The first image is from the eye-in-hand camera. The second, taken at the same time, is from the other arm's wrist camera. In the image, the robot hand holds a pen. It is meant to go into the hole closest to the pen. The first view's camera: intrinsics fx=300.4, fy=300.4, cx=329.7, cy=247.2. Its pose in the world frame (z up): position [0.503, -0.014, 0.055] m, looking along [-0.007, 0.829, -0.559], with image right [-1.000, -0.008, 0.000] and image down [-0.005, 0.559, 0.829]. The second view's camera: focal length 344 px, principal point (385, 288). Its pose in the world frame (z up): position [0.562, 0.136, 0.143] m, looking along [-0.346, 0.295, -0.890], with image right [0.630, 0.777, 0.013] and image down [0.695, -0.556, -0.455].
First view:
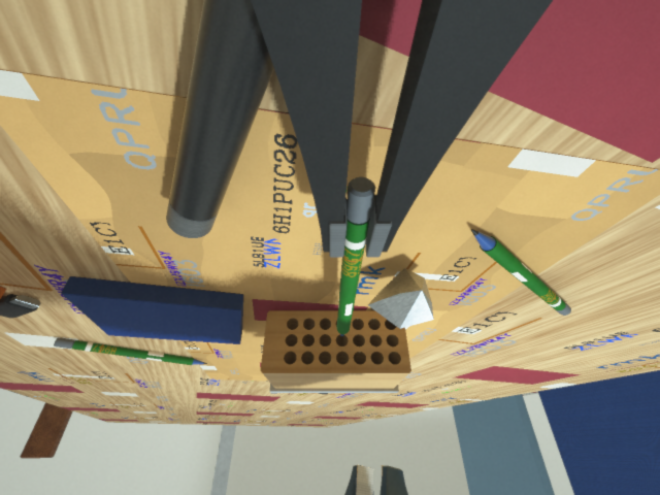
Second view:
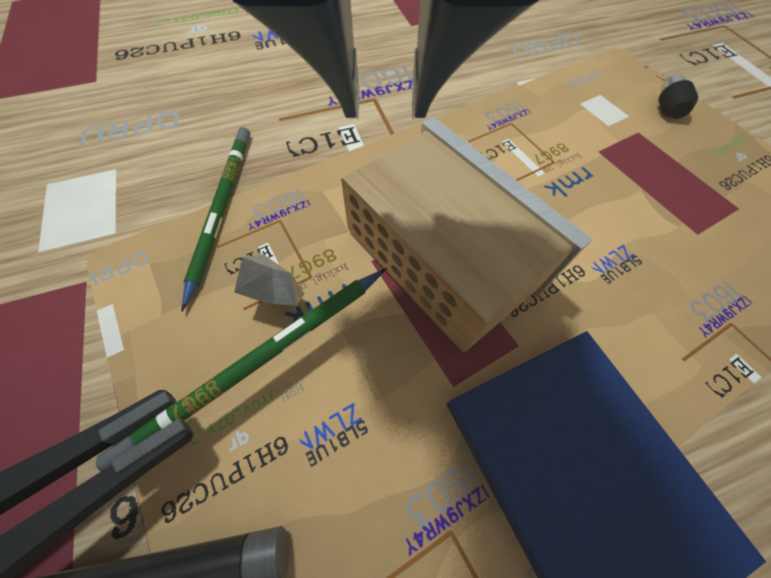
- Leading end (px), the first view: (342, 336)
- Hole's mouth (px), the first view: (342, 340)
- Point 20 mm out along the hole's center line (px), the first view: (343, 331)
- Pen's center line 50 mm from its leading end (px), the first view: (345, 308)
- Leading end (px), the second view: (386, 268)
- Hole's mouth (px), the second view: (397, 259)
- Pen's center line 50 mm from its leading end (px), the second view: (305, 324)
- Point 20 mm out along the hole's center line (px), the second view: (366, 280)
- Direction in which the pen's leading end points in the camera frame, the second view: [0.78, -0.56, 0.30]
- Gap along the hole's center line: 7.1 mm
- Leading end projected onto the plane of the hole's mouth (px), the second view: (397, 260)
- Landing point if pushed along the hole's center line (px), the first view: (341, 339)
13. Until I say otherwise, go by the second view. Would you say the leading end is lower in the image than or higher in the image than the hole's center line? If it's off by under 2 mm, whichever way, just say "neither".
neither
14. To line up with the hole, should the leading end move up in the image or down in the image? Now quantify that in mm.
Up, 0.5 mm
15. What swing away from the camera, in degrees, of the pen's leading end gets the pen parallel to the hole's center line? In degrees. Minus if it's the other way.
0
